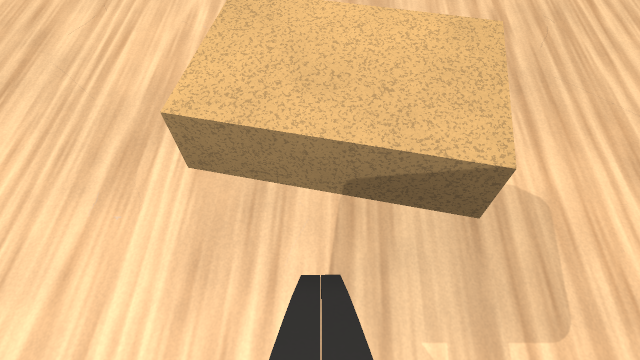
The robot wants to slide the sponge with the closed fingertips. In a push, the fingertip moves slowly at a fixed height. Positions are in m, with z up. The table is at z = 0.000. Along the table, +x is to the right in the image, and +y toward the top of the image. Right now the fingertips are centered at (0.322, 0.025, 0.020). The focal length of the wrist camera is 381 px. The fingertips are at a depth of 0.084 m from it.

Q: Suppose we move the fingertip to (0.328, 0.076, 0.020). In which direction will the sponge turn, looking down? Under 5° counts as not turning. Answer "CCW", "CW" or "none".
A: none

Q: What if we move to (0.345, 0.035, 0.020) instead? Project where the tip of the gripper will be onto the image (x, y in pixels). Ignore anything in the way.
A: (421, 245)

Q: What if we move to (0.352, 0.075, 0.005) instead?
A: (412, 148)
